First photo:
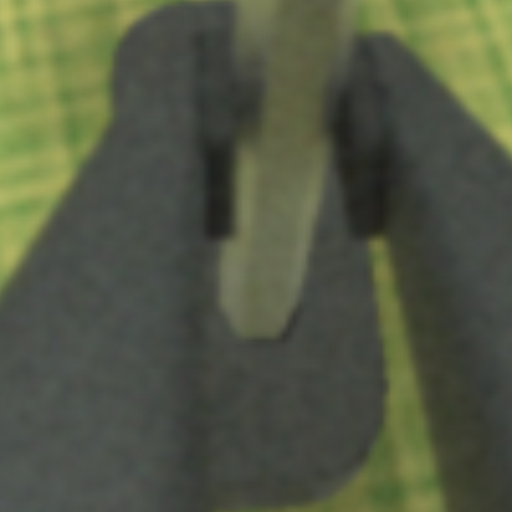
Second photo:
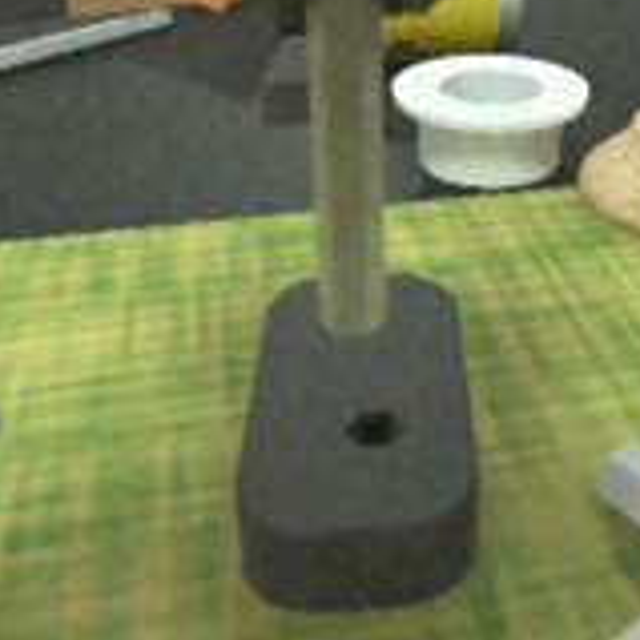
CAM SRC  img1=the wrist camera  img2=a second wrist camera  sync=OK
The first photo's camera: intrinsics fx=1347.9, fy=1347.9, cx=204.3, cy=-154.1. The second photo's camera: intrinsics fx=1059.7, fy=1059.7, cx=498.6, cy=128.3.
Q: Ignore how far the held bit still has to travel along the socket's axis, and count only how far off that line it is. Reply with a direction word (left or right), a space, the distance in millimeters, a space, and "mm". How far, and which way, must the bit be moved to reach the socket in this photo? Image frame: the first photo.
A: right 0.8 mm
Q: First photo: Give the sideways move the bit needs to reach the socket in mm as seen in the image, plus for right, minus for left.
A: +0.8 mm
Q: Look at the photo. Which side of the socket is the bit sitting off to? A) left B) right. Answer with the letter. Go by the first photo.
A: A
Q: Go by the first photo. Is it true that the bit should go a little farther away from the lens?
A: Yes
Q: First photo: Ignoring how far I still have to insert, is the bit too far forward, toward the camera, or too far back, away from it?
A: It's too far forward.
